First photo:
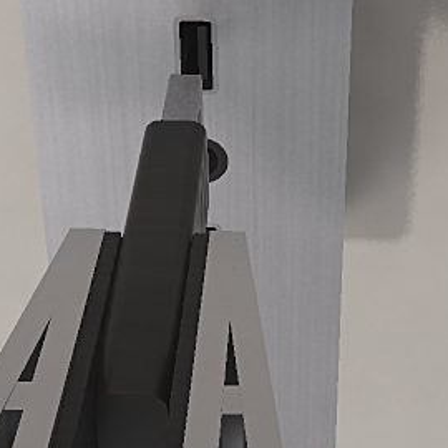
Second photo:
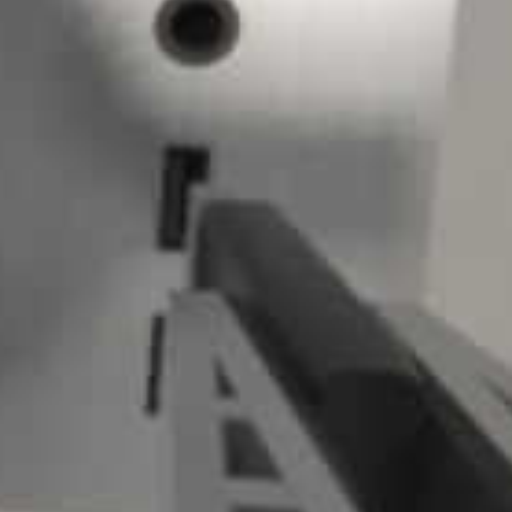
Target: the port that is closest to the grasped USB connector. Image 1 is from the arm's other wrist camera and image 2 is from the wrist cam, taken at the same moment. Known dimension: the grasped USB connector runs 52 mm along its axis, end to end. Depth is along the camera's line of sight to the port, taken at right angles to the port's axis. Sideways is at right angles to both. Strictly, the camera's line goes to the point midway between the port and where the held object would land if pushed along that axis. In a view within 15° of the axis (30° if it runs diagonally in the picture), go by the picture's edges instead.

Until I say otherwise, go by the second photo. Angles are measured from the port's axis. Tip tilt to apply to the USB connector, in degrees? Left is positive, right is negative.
-2°
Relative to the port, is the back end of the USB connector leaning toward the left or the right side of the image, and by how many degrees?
Toward the right side, 2 degrees
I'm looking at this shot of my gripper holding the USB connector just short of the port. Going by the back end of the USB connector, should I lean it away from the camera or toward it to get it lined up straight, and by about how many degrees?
Away from the camera, 2°
